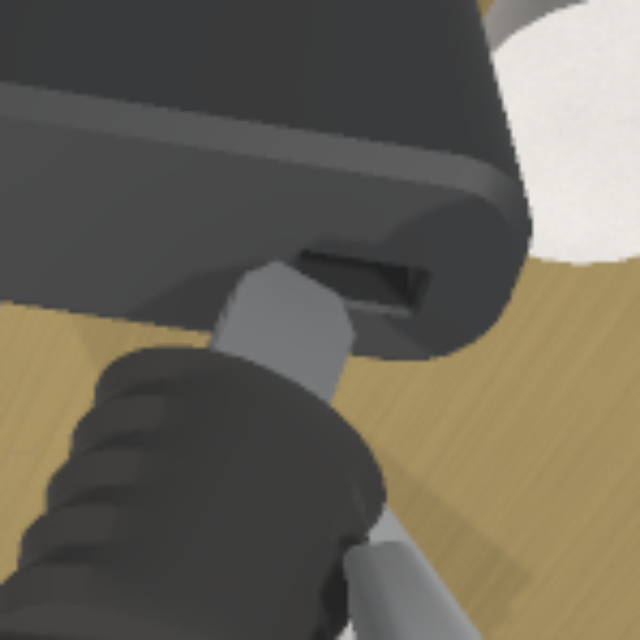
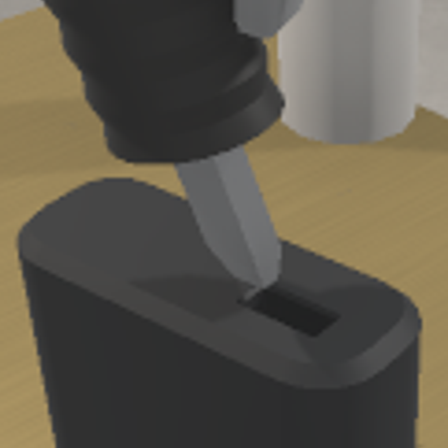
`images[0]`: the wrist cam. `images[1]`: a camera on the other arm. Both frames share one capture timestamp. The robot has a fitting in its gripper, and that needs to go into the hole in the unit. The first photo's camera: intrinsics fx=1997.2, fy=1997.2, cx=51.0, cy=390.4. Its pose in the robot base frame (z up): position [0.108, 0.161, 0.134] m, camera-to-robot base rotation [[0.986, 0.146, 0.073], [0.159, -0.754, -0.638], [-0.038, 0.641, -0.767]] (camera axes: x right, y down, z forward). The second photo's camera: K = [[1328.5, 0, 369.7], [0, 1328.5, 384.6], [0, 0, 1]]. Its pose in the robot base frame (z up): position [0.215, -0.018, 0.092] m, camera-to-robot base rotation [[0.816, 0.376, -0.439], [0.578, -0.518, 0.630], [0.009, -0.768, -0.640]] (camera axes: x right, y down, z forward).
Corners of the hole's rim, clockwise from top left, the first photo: [301, 254], [426, 273], [412, 312], [289, 294]
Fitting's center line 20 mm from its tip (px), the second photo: [190, 111]
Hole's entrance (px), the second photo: [288, 308]
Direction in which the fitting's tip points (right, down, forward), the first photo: [0.33, -0.65, 0.68]
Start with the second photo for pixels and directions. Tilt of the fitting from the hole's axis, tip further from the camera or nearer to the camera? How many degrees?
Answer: 5.9° nearer
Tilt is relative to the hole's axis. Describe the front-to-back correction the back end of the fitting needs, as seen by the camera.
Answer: Leaning toward the camera
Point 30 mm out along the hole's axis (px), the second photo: [278, 48]
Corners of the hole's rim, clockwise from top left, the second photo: [240, 301], [263, 284], [336, 316], [314, 334]
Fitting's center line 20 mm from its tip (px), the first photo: [234, 459]
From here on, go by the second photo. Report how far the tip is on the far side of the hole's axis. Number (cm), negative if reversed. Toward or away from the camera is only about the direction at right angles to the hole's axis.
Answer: 0.32
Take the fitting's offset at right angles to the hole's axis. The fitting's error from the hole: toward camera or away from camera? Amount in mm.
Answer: Away from camera, 3.2 mm.
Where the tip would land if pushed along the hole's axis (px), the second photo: [256, 292]
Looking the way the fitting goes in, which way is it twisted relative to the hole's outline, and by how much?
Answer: Clockwise, 13.9°
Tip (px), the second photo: [256, 277]
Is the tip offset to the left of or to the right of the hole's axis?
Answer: Left
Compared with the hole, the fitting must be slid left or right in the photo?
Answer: Right
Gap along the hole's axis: 0.19 cm
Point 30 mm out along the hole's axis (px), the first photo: [392, 550]
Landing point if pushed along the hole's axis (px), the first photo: [301, 271]
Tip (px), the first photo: [302, 286]
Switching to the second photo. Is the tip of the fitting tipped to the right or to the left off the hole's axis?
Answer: Right
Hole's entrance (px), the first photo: [357, 283]
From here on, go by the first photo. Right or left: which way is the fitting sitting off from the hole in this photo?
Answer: left
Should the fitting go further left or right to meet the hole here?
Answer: right
